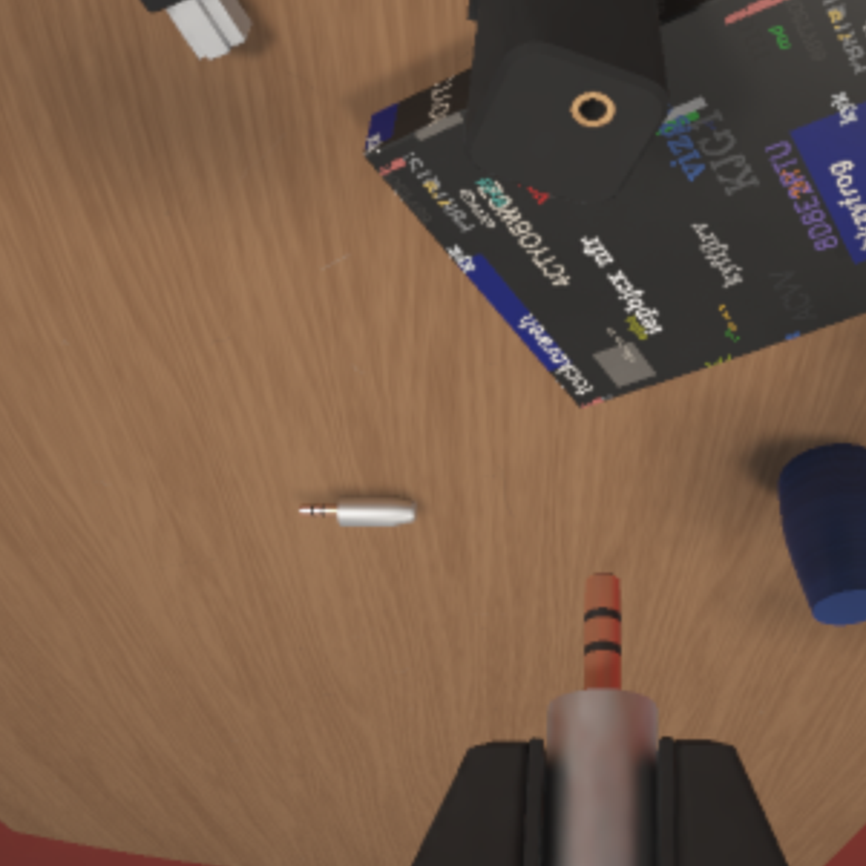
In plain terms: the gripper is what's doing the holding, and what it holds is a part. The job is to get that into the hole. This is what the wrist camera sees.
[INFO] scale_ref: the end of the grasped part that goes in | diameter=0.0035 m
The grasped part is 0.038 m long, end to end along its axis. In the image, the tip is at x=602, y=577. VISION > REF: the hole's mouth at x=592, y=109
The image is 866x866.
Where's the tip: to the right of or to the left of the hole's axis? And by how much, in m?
0.000 m

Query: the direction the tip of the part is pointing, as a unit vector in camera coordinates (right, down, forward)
[0.07, -0.70, 0.71]

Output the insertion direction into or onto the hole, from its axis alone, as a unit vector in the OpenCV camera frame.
[0.07, -0.70, 0.71]

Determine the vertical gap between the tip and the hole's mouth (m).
0.074

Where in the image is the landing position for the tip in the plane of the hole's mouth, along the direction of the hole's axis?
x=594, y=108

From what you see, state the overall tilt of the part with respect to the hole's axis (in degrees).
0
